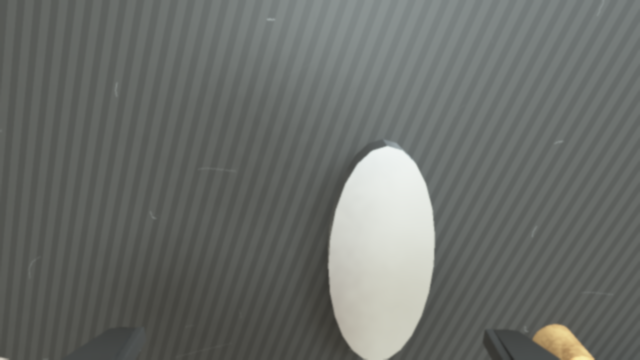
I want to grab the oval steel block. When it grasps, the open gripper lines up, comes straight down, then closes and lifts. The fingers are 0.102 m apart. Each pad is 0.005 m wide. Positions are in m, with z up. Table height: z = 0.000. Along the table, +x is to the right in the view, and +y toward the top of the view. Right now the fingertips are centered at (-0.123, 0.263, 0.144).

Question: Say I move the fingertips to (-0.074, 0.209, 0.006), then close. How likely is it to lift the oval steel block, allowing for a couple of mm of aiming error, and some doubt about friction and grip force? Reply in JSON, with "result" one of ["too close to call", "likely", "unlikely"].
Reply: {"result": "likely"}
